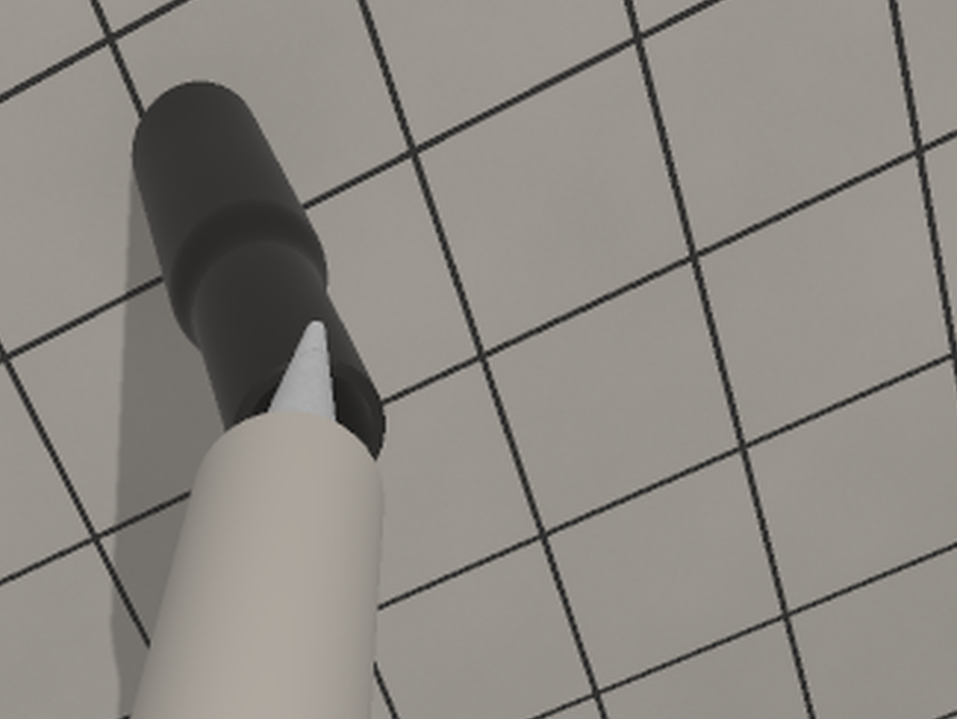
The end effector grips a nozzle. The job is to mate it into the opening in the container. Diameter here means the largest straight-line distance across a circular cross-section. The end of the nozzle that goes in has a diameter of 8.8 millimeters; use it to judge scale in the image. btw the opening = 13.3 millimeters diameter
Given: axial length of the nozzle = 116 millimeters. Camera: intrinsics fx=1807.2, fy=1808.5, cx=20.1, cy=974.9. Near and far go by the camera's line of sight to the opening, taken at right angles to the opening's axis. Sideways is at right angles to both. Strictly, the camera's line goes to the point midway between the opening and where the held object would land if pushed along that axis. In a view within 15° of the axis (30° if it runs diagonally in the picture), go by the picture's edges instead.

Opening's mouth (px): (308, 436)
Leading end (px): (315, 330)
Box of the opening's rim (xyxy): [245, 372, 372, 497]
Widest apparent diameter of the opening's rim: 133 px
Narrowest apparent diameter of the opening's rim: 118 px
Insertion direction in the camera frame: [-0.02, -0.61, 0.79]
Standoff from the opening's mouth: 8 mm
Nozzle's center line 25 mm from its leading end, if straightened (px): (360, 427)
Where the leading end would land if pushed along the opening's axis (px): (303, 303)
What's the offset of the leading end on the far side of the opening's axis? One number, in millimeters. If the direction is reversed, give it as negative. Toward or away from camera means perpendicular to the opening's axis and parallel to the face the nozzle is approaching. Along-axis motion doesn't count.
-13
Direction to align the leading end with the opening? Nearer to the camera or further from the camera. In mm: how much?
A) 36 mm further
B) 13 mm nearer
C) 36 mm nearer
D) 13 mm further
D
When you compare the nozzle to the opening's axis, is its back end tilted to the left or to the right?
Left
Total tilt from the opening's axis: 11.7 degrees
